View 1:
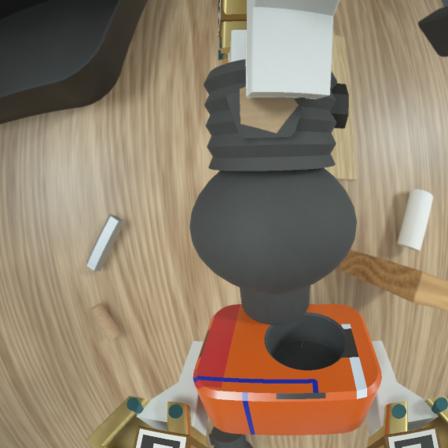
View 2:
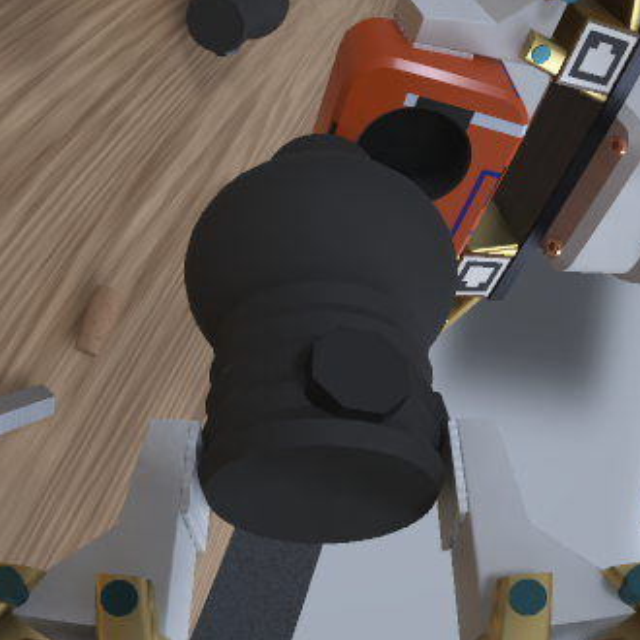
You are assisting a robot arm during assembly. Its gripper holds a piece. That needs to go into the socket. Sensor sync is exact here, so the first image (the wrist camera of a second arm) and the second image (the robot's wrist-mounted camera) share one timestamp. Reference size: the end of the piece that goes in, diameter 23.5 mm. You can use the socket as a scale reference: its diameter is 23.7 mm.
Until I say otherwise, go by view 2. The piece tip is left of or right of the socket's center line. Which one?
Left

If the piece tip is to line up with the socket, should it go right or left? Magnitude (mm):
Right, 19.4 mm

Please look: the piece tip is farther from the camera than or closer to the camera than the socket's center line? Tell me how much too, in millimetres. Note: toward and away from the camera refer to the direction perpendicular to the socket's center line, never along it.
Farther, 3.0 mm

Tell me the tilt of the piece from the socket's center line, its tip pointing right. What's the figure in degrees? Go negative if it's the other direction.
-1

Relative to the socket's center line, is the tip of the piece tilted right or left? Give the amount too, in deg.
Left, 1°
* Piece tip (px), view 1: (275, 303)
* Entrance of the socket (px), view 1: (306, 338)
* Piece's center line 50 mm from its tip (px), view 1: (271, 152)
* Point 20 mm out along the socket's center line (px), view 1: (309, 280)
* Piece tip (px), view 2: (320, 177)
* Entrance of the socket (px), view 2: (412, 158)
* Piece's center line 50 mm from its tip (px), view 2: (321, 370)
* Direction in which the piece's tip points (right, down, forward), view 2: [0.01, -0.70, 0.71]
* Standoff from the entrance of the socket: 0.3 mm
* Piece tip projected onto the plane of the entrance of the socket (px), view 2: (320, 177)
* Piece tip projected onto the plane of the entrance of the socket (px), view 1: (275, 304)

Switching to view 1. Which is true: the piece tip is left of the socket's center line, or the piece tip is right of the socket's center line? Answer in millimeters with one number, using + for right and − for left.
-10.0

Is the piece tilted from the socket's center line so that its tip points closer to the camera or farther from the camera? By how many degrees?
Farther, 1°
